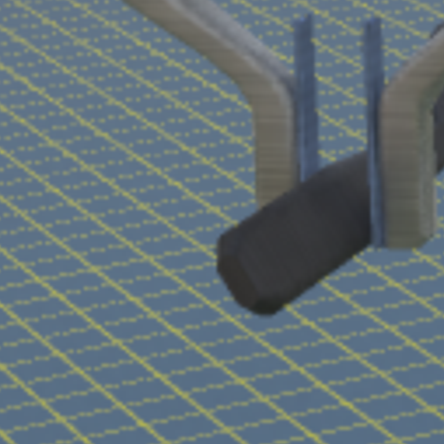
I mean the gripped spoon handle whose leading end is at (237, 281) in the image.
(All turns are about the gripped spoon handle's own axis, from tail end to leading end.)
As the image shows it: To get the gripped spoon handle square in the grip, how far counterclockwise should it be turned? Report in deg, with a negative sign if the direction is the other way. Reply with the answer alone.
-31
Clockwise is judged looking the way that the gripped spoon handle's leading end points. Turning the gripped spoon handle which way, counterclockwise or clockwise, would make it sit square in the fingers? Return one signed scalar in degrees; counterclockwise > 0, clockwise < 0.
31
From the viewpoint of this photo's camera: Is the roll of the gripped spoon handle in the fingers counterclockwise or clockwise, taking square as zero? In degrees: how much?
Counterclockwise, 31°
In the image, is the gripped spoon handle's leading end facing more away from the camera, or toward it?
Toward
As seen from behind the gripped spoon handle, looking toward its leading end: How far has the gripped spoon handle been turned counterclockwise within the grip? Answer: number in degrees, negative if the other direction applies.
-31
